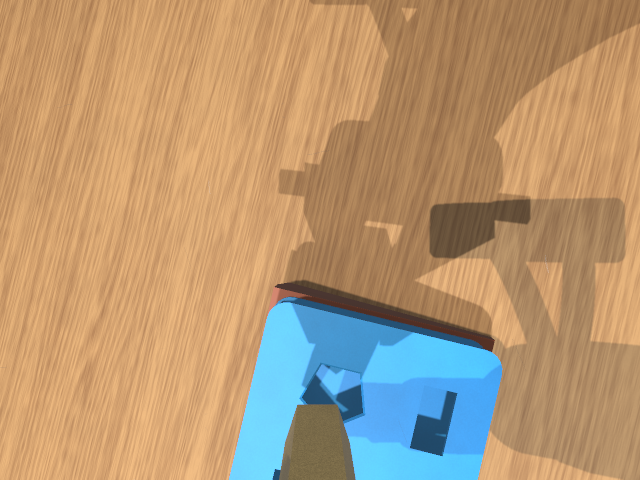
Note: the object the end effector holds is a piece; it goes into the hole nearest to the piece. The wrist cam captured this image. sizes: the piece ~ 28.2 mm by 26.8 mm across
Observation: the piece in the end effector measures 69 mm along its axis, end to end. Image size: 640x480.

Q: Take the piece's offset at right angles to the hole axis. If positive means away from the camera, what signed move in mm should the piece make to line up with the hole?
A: -5.1 mm
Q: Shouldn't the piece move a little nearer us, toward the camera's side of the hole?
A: Yes
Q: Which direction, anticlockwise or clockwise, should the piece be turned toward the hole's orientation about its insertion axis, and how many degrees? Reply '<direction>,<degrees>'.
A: clockwise,13
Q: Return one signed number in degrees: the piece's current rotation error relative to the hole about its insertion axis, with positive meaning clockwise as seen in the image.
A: -13
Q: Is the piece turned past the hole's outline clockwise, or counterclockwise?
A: counterclockwise
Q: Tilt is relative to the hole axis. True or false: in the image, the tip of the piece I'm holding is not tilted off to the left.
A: False
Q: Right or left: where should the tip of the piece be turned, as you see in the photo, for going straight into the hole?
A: right
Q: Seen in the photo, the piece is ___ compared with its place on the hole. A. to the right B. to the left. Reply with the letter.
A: B
